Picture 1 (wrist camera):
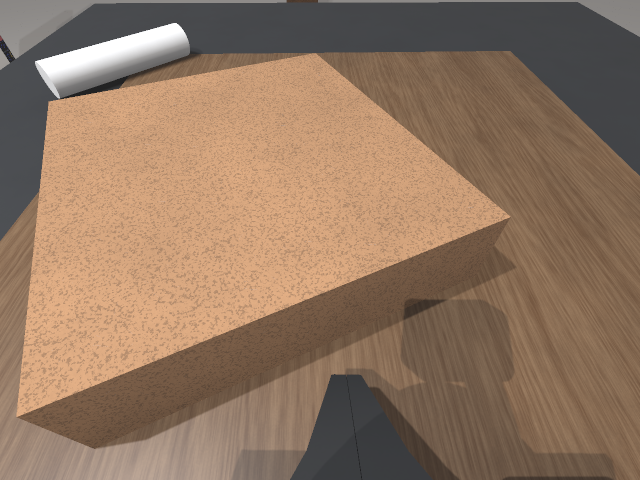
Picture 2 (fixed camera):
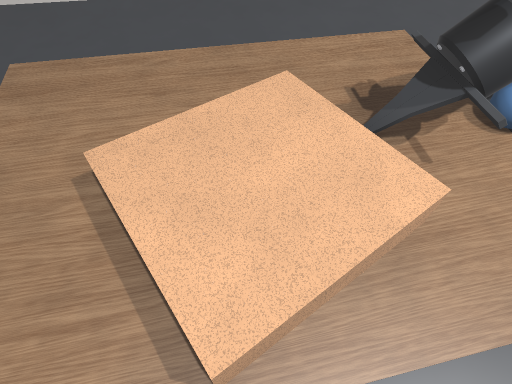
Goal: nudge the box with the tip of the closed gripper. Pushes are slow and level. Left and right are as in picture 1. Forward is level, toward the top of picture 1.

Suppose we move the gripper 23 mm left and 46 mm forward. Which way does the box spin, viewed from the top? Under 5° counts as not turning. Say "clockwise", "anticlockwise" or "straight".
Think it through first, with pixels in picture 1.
The push goes from (345, 378) to (292, 280).
In picture 1, it goes mostly up.
The center of mass is at (243, 181). Projected to the push's height, it's at (245, 187).
The push's line passes through the center of mass.
Pushing up, through the center of mass, slides it with almost no turn.
Answer: straight

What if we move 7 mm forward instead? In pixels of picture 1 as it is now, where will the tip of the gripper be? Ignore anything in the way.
(345, 361)

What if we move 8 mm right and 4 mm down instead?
(365, 381)
